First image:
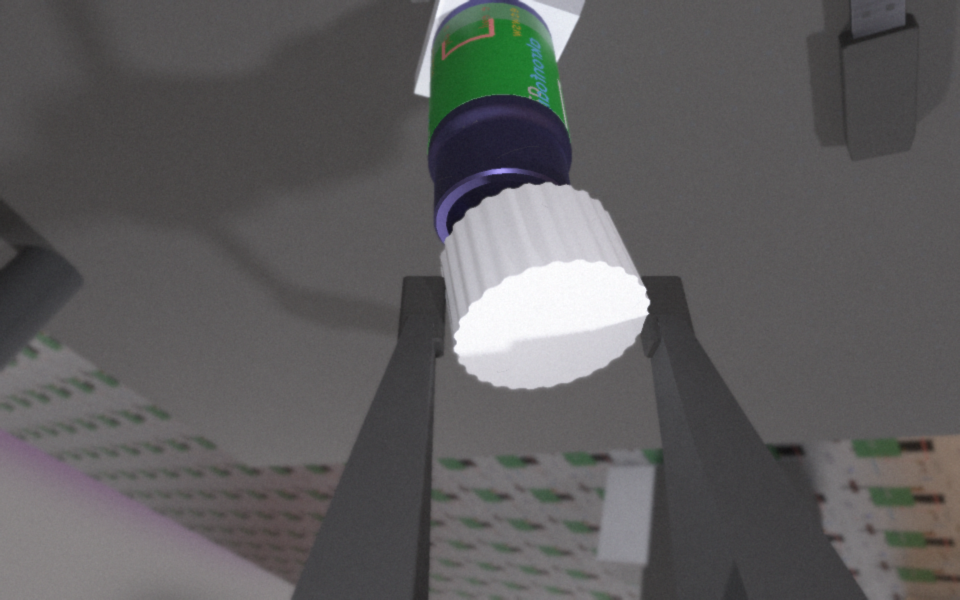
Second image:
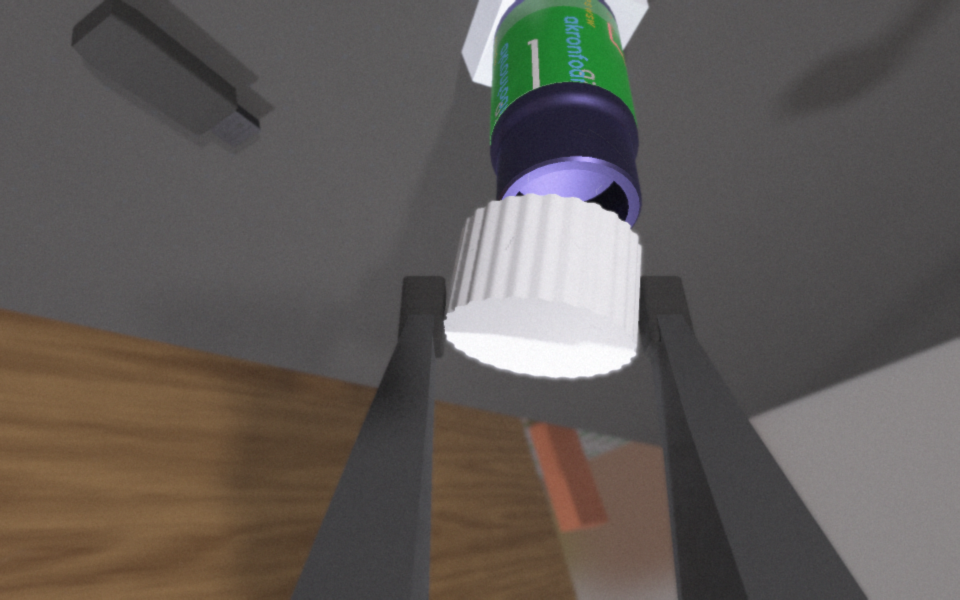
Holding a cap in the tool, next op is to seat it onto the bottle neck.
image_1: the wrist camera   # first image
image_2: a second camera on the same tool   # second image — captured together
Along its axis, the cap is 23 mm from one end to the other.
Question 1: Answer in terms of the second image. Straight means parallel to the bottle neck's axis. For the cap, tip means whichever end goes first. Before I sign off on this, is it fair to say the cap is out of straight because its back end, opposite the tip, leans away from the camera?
Yes
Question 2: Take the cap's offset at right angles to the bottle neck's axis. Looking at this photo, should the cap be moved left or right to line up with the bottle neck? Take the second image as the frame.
It should be moved right.
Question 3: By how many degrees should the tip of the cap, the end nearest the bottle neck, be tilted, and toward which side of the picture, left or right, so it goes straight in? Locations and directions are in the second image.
8.8° to the left
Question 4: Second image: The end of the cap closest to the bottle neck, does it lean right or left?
It leans right.
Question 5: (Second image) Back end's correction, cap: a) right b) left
a
